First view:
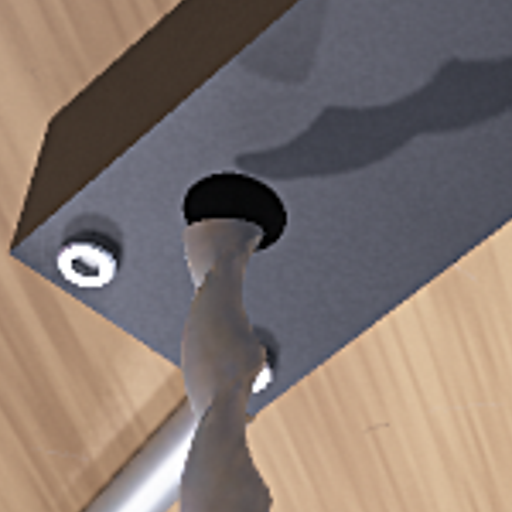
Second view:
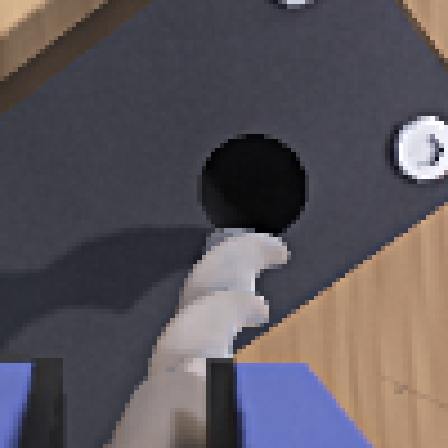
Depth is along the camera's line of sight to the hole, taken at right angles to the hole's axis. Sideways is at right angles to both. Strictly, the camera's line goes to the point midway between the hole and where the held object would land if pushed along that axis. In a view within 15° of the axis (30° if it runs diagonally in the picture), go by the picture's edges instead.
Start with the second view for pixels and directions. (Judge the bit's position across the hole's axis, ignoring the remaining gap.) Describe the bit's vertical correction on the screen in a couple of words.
Move it up

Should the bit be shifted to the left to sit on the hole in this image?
No

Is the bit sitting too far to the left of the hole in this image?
Yes

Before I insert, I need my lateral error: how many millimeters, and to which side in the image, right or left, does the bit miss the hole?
0.7 mm, left

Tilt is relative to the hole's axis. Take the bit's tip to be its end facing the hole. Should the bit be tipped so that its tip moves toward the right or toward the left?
Its tip should move toward the left.

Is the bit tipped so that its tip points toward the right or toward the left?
Its tip points toward the right.

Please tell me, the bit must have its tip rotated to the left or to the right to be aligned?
To the left.
